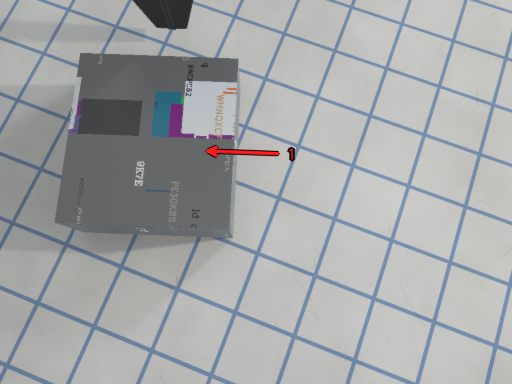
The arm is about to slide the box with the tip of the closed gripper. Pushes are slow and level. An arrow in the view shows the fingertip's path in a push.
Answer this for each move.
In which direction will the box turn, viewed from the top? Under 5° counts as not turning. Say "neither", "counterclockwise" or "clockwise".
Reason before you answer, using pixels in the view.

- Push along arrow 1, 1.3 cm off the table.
Center of mass: (158, 148)
Path: (277, 153) to (208, 150)
The line of the push goes through the center of mass.
That leaves almost no lever to turn it.
Answer: neither
